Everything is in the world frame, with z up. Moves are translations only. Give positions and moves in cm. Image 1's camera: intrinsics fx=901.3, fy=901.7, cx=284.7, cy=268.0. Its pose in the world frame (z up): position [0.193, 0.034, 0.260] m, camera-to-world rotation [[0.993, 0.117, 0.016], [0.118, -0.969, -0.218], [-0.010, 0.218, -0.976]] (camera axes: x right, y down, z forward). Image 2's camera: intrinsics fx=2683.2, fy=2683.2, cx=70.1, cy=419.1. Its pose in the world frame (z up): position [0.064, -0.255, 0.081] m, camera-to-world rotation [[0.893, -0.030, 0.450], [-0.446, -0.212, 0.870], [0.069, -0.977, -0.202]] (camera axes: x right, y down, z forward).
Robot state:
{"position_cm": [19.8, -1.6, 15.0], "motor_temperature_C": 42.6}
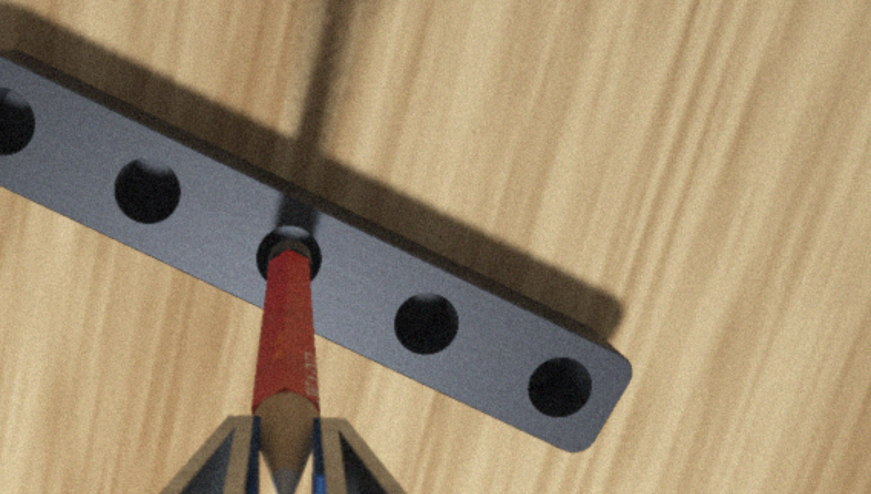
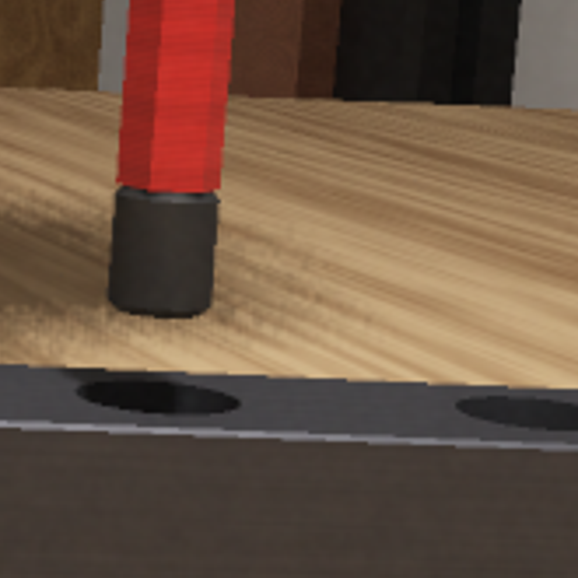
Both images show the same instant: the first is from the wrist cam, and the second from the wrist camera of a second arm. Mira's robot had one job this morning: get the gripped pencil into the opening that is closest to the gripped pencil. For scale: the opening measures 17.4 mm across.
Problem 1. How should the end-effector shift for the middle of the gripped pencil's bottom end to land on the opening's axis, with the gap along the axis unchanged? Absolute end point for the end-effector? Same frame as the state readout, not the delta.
[19.8, -1.8, 15.0]
